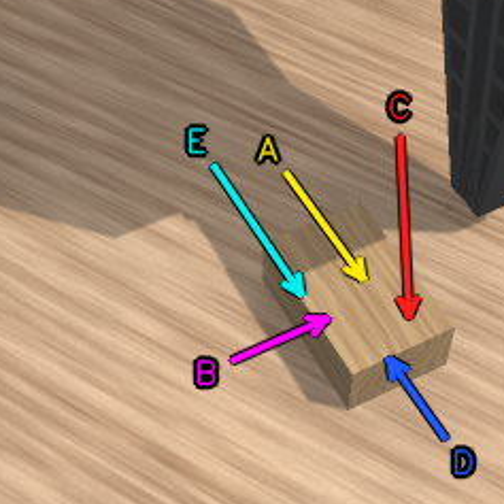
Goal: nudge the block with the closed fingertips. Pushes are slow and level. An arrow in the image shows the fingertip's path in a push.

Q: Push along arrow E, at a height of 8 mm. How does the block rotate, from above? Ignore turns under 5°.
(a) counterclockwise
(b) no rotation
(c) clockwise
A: a
